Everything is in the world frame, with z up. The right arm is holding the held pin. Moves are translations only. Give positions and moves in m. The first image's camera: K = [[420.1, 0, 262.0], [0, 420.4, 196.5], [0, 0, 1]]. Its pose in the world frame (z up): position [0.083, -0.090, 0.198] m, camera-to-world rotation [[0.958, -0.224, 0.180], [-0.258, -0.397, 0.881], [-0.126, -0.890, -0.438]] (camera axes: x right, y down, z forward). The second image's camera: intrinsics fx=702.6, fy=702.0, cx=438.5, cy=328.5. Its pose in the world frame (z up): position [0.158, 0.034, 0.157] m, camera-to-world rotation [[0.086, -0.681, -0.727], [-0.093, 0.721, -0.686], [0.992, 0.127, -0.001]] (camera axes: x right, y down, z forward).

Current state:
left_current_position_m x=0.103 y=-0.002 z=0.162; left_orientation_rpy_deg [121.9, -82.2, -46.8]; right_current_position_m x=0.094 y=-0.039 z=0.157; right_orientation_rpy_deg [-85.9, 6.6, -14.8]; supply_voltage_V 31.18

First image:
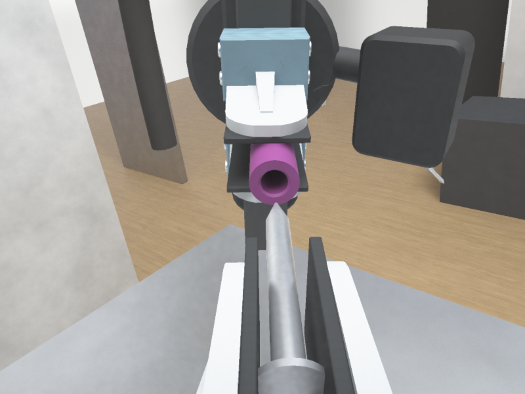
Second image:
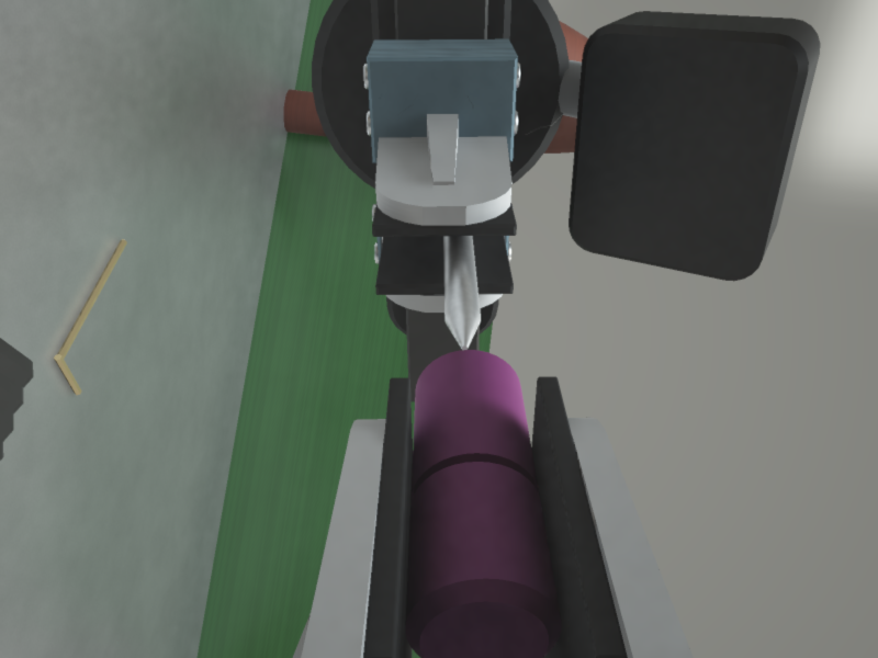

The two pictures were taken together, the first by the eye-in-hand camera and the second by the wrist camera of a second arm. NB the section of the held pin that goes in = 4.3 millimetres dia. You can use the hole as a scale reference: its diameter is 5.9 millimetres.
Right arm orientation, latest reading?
[-85.9, 6.6, -14.8]
